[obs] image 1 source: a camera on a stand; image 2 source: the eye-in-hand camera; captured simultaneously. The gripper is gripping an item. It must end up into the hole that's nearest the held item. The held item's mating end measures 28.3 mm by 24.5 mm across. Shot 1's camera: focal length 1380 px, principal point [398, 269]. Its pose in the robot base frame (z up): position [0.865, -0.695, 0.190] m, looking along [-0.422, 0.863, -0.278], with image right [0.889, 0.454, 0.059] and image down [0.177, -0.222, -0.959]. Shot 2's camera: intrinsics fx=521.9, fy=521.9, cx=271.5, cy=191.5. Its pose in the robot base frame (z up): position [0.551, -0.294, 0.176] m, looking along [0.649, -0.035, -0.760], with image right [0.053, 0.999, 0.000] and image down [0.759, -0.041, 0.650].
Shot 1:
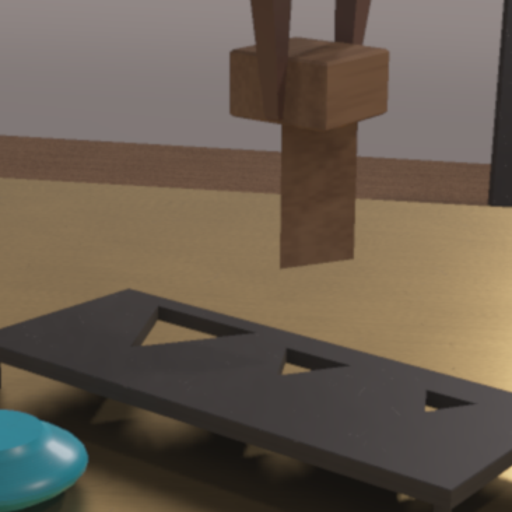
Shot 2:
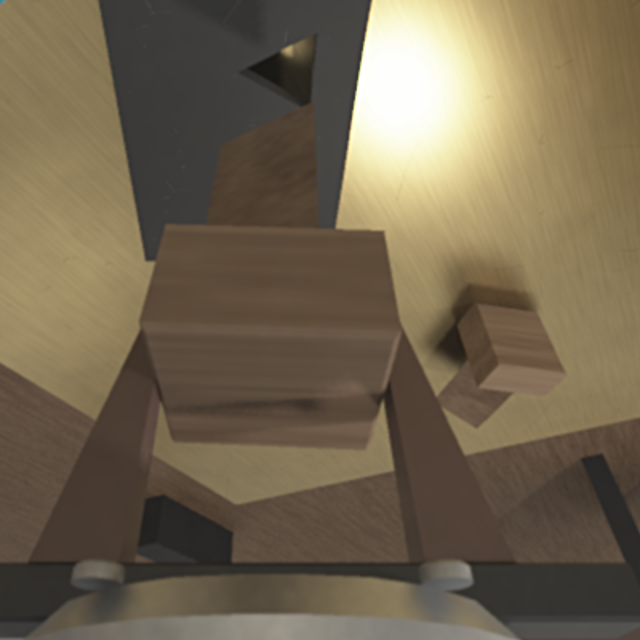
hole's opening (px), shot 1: [305, 362]
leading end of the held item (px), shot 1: [306, 257]
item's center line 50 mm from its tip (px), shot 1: [309, 115]
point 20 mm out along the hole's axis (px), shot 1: [307, 309]
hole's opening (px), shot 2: [288, 74]
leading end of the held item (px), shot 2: [281, 146]
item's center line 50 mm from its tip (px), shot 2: [274, 292]
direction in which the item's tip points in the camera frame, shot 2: [0.04, -0.65, 0.76]
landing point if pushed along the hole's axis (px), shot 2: [279, 75]
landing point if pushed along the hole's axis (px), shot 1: [302, 365]
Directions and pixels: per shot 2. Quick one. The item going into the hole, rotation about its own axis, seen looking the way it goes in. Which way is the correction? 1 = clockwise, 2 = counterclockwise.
1
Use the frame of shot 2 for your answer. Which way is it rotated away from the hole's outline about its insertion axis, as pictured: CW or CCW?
CCW
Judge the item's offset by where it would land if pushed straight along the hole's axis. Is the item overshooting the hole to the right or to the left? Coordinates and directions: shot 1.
left
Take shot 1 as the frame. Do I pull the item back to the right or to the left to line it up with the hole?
right
